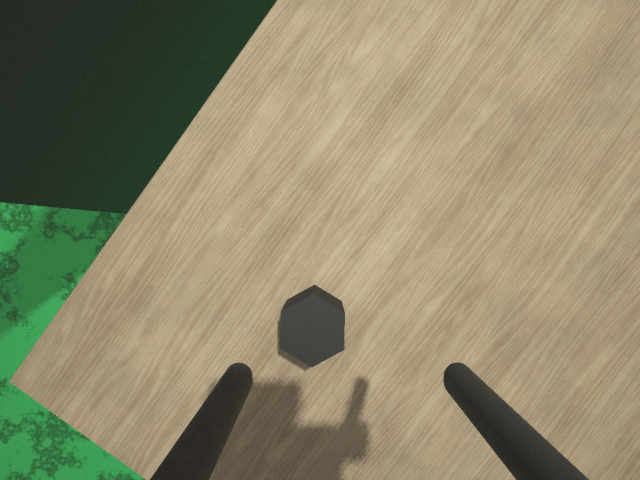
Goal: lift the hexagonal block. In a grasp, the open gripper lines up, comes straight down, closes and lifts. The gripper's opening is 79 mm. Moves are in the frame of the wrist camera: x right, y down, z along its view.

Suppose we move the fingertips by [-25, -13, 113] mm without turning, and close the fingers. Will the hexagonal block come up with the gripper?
No
